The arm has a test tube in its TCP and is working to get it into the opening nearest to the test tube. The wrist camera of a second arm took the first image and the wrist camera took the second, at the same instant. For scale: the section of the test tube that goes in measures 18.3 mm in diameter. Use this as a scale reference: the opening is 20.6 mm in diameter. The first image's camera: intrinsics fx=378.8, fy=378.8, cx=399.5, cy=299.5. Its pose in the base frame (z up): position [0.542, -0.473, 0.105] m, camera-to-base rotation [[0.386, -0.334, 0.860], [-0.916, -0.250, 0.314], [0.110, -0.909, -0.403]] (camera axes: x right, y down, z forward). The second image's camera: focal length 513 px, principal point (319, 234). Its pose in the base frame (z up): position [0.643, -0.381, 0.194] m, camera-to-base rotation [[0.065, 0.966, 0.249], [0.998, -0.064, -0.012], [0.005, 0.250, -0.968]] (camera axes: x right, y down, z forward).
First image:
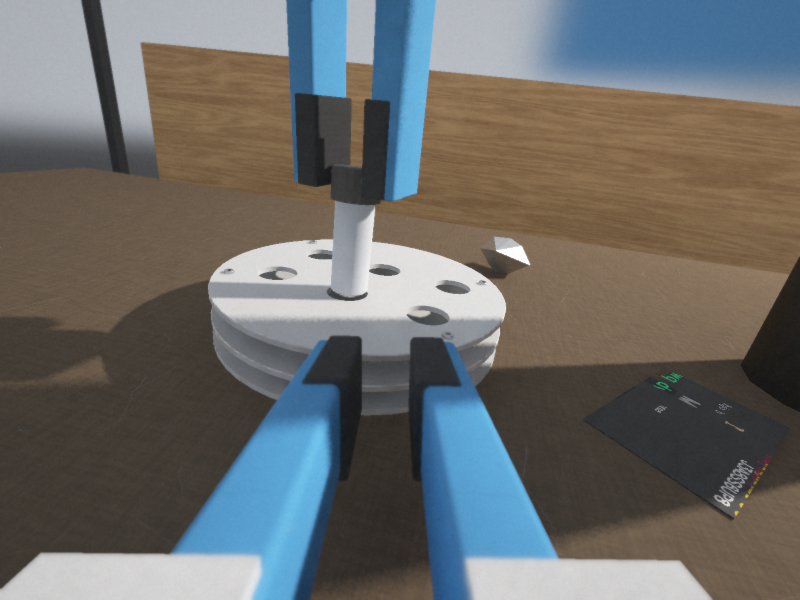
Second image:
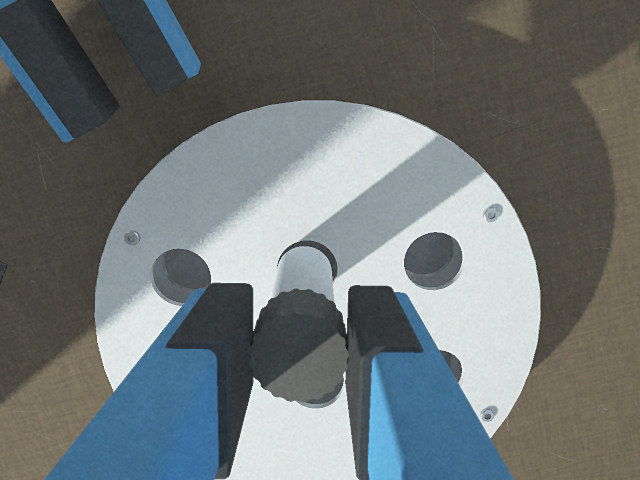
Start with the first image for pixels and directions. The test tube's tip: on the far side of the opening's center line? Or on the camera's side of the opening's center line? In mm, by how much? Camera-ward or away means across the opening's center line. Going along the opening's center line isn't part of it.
0.5 mm to the camera's side
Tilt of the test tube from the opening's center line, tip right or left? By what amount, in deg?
1° left
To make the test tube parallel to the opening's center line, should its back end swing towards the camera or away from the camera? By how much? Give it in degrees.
1° towards
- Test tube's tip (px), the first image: (349, 289)
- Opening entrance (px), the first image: (347, 292)
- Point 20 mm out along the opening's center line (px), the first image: (349, 254)
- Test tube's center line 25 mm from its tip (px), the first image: (352, 240)
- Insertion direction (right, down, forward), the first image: [-0.11, 0.91, 0.40]
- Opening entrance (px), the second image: (307, 269)
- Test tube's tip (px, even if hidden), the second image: (304, 271)
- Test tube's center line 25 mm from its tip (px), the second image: (302, 300)
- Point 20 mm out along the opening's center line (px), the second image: (306, 290)
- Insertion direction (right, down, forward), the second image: [0.00, -0.25, 0.97]
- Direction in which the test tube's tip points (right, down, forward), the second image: [-0.01, -0.27, 0.96]
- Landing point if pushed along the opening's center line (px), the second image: (304, 269)
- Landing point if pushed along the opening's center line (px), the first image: (348, 292)
